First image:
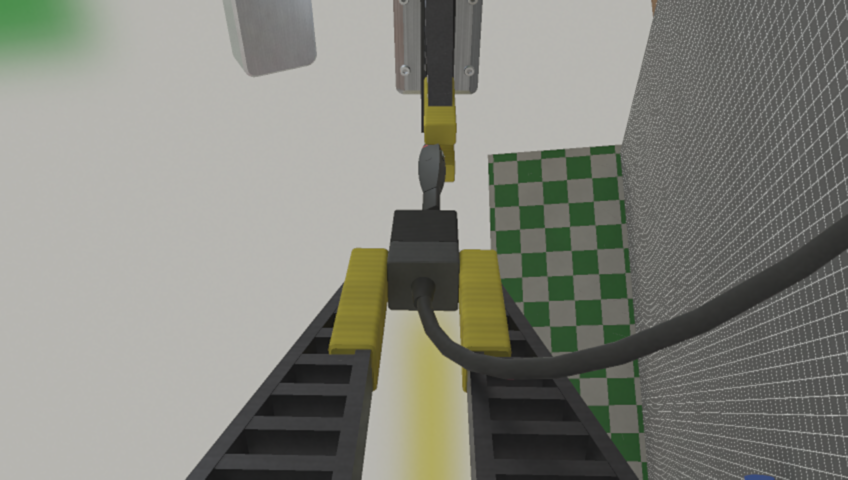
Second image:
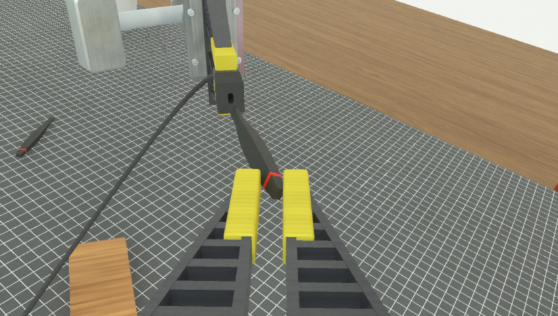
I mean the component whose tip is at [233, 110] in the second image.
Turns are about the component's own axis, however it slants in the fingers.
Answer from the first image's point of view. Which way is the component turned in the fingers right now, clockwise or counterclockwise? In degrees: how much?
counterclockwise, 25 degrees
